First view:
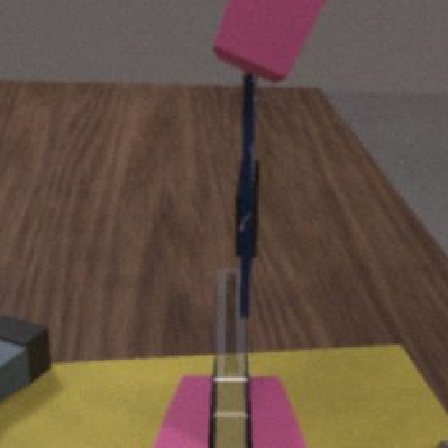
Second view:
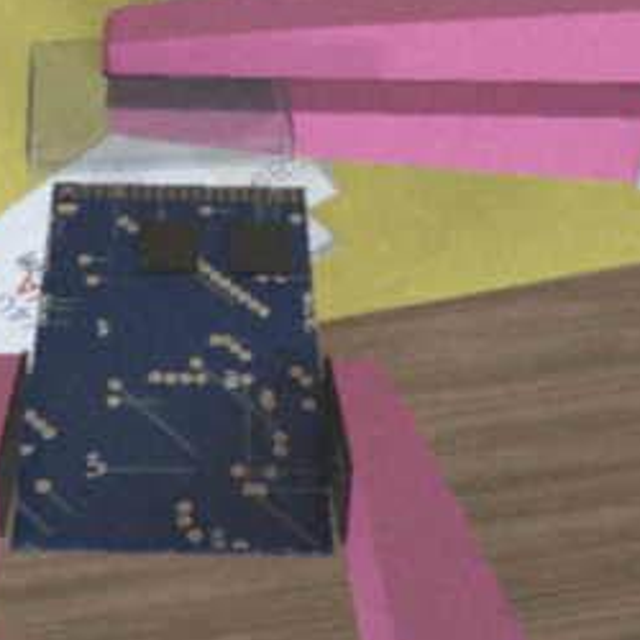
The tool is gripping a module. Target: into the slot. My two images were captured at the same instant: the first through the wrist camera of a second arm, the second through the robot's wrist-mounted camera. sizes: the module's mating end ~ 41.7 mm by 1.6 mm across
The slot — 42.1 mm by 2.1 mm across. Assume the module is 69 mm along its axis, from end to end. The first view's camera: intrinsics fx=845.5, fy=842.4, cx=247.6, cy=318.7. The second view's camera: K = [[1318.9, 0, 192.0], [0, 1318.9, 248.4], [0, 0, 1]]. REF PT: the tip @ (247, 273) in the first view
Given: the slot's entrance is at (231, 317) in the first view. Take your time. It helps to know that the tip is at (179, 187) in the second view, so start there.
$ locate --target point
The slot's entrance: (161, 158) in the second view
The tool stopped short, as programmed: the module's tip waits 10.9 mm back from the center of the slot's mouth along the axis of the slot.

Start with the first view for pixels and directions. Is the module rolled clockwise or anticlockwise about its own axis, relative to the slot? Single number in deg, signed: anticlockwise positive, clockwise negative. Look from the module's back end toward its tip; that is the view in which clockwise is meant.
-2

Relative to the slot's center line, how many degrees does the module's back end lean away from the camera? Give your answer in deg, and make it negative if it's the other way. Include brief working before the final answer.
Tip at (247, 273)
30 mm back along its center line: (250, 116)
If it were straight, that would be at (250, 119)
The difference has a component of 2.8 px further from the camera
At about 1.5 px/mm, that's 2.8 / 1.5 = 1.9 mm
Its back end leans asin(1.9 / 30) = 4° that way, so its tip points nearer to the camera
Answer: +4

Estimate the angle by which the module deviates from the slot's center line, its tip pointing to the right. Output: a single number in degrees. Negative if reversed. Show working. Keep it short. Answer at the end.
Tip at (247, 273)
30 mm back along its center line: (250, 116)
If it were straight, that would be at (250, 119)
The difference has a component of 0.1 px to the right
At about 5.69 px/mm, that's 0.1 / 5.69 = 0.0 mm
Its back end leans asin(0.0 / 30) = 0° that way
Answer: 0

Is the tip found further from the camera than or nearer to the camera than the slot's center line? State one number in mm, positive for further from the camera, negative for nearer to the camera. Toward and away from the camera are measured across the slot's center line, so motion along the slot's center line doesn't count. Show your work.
The first view: tip at (247, 273), slot at (231, 317)
The second view: tip at (179, 187), slot at (161, 158)
Let g be the gap along the axis, d the offset away from the first view's camera, and s the offset to the right in the first view
s ≈ 3.1 mm
In the first view it looks 8.3 mm out along the axis: 0.88 g + 0.47 d = 8.3
In the second view it looks 2.6 mm across the axis (right is positive): -1.0 d + 0.02 s = 2.6
Solving: g = 10.8 mm, d = -2.5 mm
Answer: -2.5

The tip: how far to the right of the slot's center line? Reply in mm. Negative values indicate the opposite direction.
+3.1

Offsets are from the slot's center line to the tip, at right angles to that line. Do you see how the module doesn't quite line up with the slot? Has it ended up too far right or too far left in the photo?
It's ended up too far right.
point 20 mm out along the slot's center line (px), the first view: (232, 224)
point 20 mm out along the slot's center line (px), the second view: (166, 239)
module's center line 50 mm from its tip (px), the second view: (174, 431)
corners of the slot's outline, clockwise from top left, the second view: (38, 160), (283, 147), (282, 156), (40, 169)
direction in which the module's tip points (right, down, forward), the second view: [0.01, -0.71, 0.70]
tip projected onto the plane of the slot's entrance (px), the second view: (176, 144)
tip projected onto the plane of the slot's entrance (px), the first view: (246, 323)
